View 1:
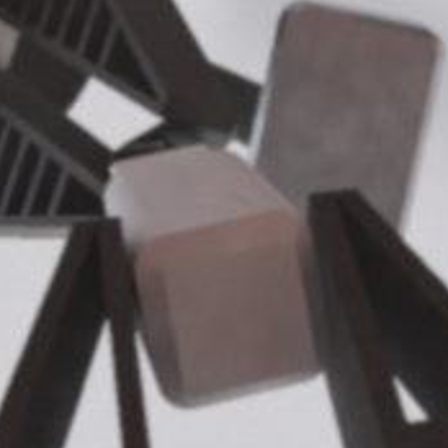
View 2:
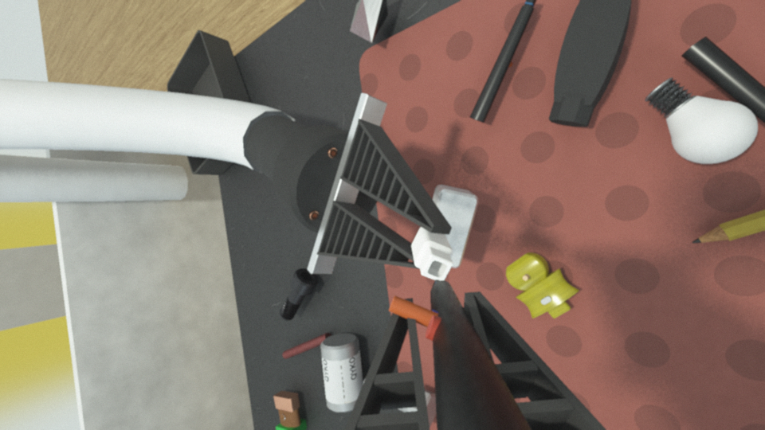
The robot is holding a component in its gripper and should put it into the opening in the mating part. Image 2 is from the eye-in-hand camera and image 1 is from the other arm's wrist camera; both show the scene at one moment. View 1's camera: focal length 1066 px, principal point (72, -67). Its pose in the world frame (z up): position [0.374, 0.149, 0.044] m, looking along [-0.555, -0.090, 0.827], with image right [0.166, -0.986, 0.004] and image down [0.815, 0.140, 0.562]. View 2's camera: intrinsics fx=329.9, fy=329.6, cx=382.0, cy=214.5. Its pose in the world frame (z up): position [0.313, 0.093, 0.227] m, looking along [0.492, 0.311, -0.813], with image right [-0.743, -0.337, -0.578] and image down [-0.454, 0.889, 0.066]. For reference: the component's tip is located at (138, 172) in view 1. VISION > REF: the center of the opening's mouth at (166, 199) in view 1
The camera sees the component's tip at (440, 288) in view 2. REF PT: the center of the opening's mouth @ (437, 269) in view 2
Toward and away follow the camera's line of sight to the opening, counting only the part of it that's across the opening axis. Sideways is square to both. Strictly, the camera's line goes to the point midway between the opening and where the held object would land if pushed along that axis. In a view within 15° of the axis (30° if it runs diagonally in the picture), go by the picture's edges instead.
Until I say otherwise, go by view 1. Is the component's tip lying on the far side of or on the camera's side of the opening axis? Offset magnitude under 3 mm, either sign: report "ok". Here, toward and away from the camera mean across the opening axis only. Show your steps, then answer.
Tip at (138, 172), opening at (166, 199)
Gap along the axis ≈ 11.4 mm
Pushed straight in, it lands at (160, 210)
Its miss has a component of 5.7 px away from the camera
Scale that way ≈ 11.76 px/mm
Offset = 5.7 / 11.76 = 0.5 mm
So: ok
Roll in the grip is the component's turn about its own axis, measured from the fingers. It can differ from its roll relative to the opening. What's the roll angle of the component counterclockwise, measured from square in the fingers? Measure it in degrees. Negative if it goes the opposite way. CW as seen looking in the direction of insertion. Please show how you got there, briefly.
Across its tip, its midline runs from (135, 146) to (142, 198)
Square in the fingers, that would run from (147, 148) to (130, 196)
So it's rolled about 28° clockwise
So: -28
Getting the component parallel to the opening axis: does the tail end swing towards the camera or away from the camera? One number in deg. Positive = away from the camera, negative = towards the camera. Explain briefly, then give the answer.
Tip at (138, 172)
50 mm back along its center line: (190, 137)
If it were straight, that would be at (81, 74)
The difference has a component of 105.2 px away from the camera
At about 7.03 px/mm, that's 105.2 / 7.03 = 15.0 mm
Its tail end leans asin(15.0 / 50) = 17° that way, so its tip points towards the camera
So: -17
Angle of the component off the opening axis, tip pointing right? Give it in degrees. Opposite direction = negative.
-10
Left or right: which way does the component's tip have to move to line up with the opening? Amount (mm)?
right, 0.8 mm
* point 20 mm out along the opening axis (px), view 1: (129, 140)
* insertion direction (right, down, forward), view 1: [0.10, 0.05, -0.99]
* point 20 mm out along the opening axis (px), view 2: (448, 304)
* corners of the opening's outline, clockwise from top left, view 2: (433, 259), (448, 265), (441, 278), (426, 273)
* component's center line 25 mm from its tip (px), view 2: (446, 313)
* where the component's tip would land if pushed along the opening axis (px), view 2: (434, 270)
